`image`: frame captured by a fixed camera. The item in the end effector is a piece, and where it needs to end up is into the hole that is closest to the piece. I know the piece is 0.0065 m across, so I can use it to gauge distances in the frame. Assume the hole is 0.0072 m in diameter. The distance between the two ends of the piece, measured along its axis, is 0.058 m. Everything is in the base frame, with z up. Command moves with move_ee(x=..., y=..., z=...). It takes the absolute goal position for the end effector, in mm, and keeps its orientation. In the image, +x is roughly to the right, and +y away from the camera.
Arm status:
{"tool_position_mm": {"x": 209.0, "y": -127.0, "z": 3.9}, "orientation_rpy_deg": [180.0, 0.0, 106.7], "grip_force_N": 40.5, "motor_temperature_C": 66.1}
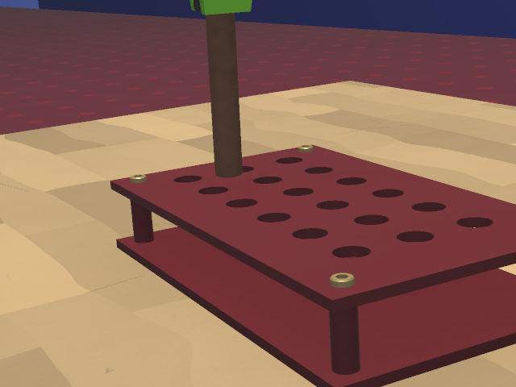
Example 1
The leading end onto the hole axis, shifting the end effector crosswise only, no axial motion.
move_ee(x=205.2, y=-128.1, z=3.9)
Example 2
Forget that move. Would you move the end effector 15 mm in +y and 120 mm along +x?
move_ee(x=329.0, y=-112.0, z=3.9)
